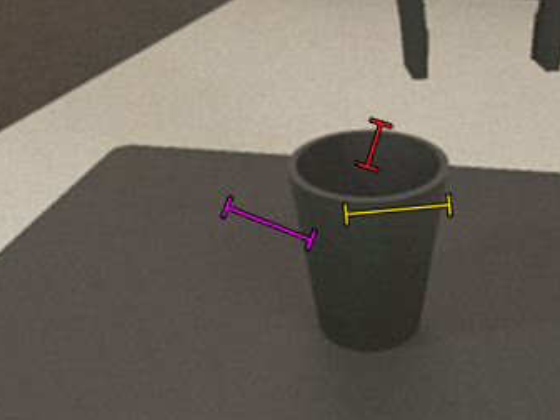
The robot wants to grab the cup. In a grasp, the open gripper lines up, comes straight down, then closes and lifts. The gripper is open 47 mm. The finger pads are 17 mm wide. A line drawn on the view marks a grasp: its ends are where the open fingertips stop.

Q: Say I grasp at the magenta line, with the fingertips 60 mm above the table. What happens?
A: A finger hits the cup on the way in.
